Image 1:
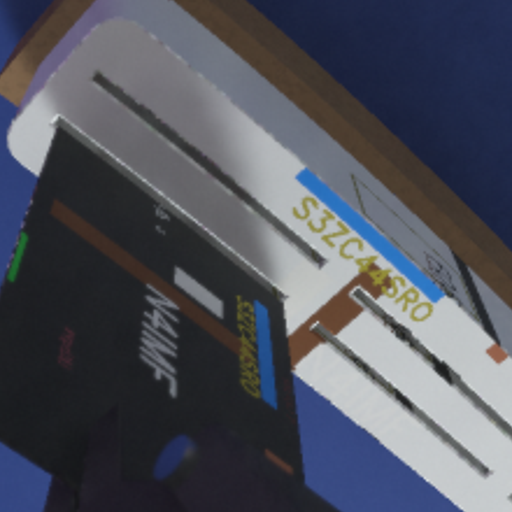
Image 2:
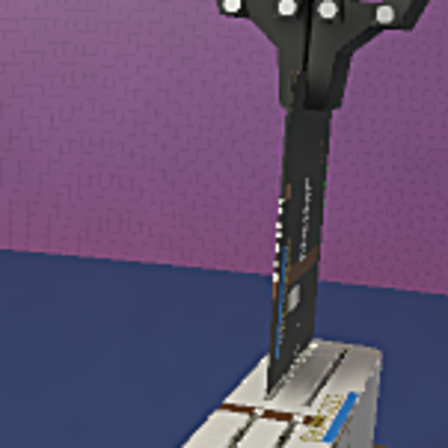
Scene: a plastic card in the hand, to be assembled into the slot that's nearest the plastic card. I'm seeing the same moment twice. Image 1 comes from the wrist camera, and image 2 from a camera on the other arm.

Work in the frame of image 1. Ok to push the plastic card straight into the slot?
Yes. It's lined up and straight, so push it straight in.
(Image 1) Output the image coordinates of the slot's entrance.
[174, 212]
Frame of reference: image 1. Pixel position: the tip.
[174, 217]
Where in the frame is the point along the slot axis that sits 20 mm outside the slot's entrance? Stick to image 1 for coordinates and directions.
[171, 262]
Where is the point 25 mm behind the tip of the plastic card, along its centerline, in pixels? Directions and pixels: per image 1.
[170, 283]
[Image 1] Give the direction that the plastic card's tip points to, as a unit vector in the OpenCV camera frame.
[0.00, -0.66, 0.75]
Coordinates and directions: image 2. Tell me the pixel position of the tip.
[291, 364]
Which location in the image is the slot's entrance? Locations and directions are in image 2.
[292, 369]
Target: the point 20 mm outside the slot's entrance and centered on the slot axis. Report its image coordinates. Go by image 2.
[297, 304]
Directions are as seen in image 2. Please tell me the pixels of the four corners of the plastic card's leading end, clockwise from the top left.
[309, 341], [312, 341], [270, 392], [267, 392]
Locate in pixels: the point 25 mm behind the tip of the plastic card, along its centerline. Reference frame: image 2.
[297, 283]
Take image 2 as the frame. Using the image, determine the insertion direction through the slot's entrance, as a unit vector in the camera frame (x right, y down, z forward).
[-0.09, 0.94, 0.33]
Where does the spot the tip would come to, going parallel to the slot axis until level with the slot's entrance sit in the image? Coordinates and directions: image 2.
[291, 369]
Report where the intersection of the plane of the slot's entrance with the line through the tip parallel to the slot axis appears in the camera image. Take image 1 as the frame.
[174, 214]
